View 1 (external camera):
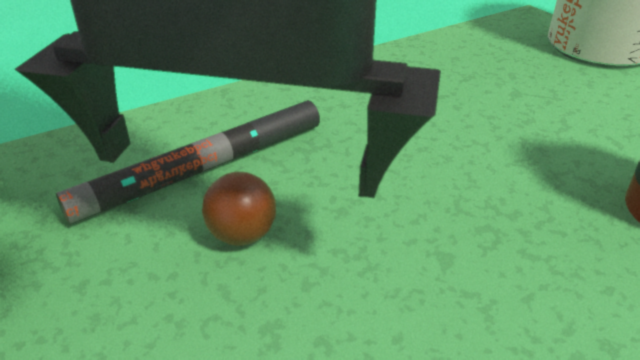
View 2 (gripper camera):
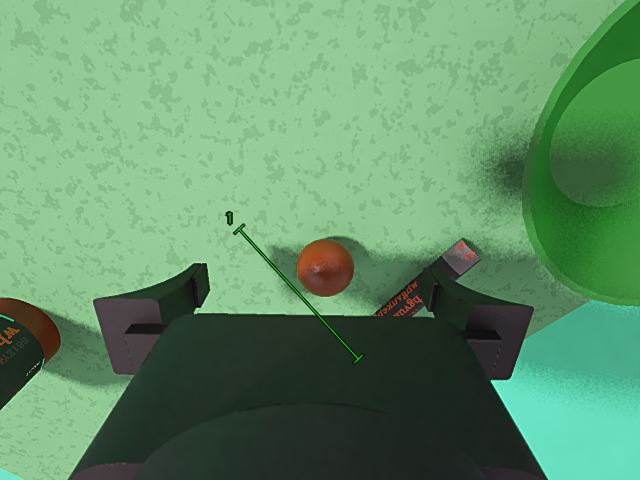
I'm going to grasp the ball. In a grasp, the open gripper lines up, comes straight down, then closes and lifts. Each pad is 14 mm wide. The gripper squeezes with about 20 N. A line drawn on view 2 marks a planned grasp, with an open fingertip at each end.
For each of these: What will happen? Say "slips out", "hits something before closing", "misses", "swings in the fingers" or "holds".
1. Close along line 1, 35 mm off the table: misses
